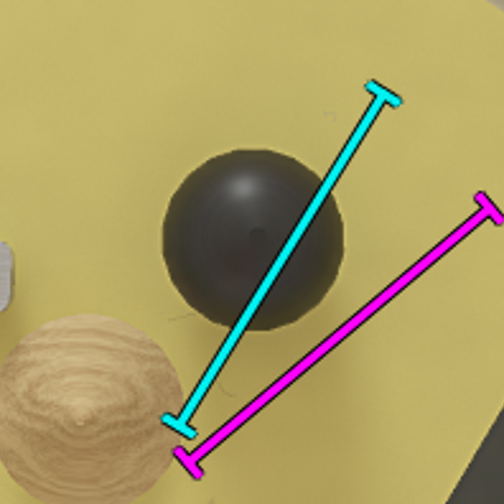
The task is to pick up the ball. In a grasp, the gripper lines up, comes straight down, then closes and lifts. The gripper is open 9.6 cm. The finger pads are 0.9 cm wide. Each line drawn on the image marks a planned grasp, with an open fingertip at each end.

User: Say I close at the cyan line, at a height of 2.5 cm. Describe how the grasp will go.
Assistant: It's held firmly, and lifts cleanly.
